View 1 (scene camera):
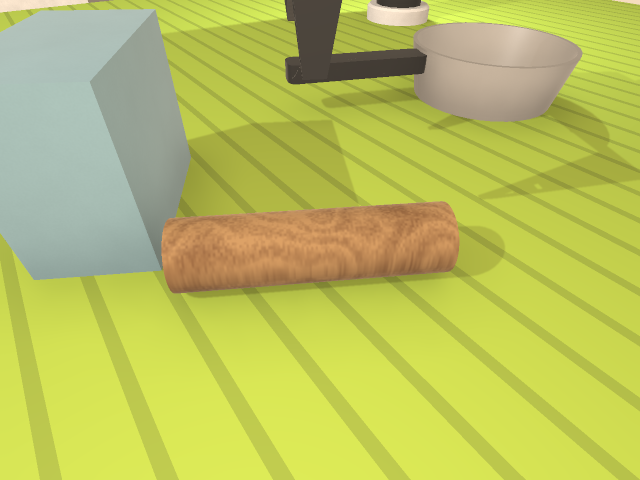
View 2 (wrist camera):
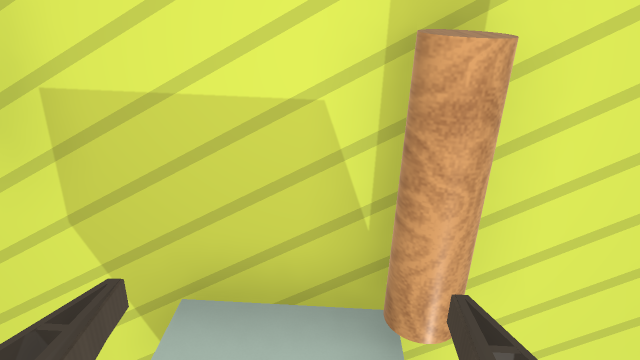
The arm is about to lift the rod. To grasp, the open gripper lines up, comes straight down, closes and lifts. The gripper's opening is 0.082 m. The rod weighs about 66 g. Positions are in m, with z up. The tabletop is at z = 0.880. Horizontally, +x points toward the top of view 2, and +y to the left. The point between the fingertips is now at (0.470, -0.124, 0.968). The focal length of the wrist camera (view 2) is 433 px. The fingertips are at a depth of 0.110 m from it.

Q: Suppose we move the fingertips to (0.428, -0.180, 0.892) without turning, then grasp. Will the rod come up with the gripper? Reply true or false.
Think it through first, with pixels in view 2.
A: Open fingertips: (338, 263) and (522, 271)
Their height above the table: 0.012 m
Way in: clear.
The fingers overlap it by 0.021 m from their tips.
Width at the pads: 0.032 m
Once gripped, the pads press on it head-on.
Weight: about 66 g
Center of mass: (440, 195), 0.038 m horizontally from the middle of where it's gripped
The pads can hold that.
Answer: true
